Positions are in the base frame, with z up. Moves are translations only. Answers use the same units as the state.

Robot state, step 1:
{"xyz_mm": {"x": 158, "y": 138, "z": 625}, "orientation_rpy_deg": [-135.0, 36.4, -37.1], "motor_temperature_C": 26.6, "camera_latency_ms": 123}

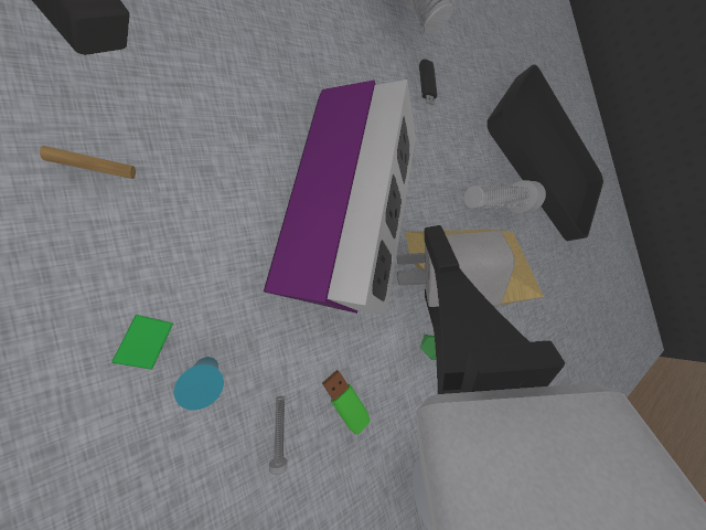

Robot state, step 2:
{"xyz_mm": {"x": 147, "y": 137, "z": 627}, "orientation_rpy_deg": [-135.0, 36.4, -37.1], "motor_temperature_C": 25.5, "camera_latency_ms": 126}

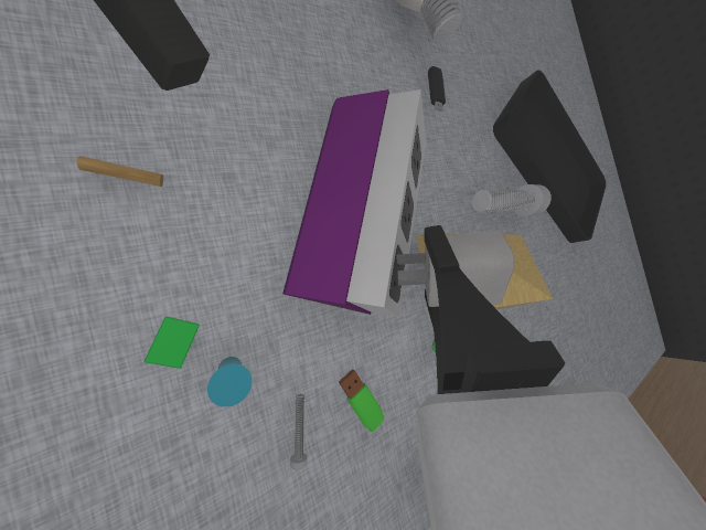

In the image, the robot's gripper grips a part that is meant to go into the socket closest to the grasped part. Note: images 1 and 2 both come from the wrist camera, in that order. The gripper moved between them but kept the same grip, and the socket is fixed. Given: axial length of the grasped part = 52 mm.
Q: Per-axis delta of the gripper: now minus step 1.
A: {"x": -11, "y": -1, "z": 2}
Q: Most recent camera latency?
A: 126 ms
